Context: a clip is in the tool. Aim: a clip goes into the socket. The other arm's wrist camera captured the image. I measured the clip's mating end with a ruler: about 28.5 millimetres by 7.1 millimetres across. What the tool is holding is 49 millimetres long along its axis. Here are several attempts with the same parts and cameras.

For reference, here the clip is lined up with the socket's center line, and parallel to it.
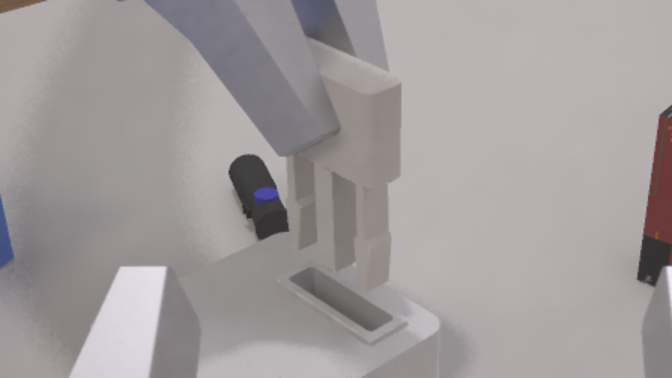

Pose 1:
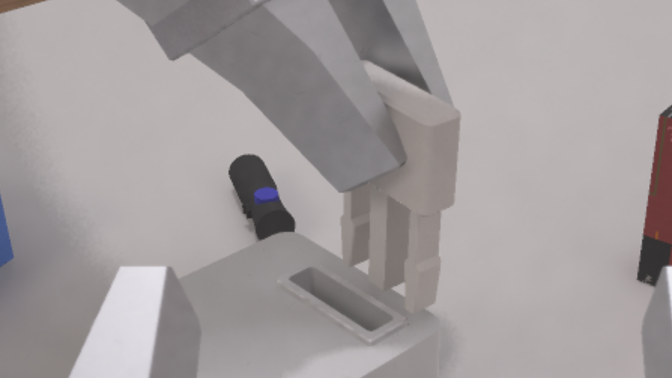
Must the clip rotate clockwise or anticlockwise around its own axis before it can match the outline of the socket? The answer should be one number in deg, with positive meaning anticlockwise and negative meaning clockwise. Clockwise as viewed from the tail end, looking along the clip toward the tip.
3.6
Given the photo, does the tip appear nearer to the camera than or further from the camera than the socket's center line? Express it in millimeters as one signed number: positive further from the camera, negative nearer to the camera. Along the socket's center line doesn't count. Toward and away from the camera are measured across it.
3.1
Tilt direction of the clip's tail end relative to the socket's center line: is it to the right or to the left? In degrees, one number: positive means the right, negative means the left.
2.0

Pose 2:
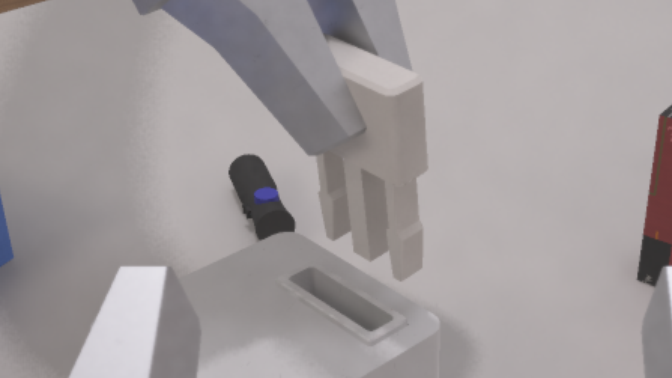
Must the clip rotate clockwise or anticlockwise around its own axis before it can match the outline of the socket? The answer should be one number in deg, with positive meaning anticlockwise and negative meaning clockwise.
0.3
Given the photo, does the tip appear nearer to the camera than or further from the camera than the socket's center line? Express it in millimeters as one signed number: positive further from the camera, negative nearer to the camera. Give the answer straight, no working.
5.6
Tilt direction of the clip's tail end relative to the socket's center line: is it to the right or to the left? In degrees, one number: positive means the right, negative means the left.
-4.1

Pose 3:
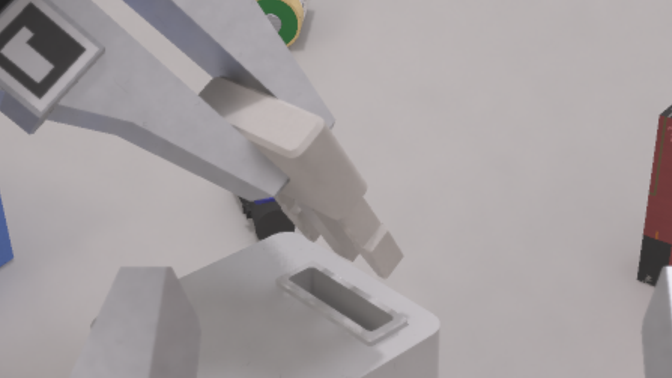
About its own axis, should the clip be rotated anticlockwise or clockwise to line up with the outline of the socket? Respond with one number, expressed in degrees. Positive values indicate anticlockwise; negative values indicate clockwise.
-3.2
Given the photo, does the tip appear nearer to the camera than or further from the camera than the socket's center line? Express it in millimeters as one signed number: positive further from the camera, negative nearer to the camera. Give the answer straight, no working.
2.9
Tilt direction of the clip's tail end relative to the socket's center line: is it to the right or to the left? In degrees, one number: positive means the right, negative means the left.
-22.7

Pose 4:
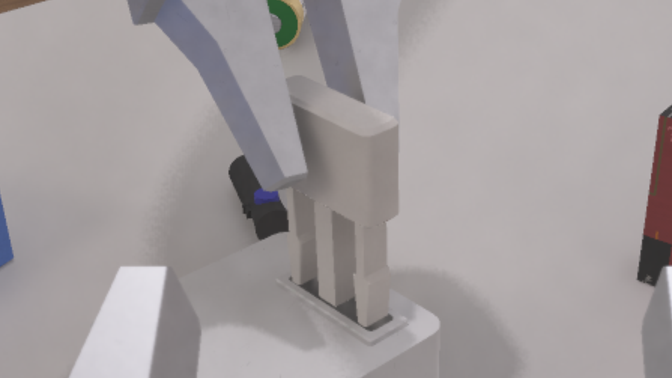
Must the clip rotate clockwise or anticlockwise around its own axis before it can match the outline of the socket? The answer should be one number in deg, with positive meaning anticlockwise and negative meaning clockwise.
0.0
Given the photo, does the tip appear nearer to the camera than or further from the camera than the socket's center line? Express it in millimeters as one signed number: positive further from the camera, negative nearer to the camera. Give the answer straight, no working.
-0.1
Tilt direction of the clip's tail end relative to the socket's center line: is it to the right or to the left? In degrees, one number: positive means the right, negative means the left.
-0.5

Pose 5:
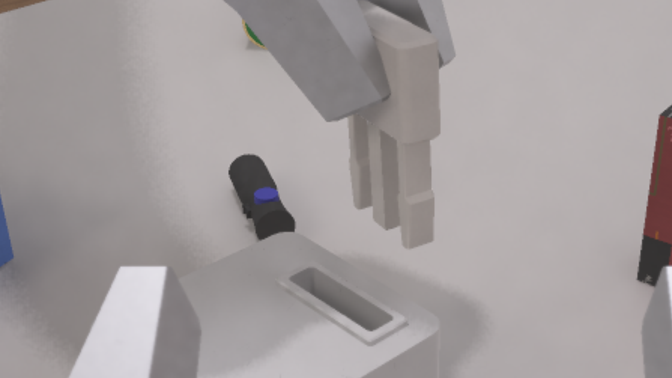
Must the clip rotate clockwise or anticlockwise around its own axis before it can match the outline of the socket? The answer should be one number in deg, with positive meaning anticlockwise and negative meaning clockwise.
13.3
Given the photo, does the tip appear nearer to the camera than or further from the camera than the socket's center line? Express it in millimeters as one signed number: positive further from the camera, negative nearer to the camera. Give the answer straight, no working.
12.4
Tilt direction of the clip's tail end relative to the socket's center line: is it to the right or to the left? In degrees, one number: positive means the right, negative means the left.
-2.6
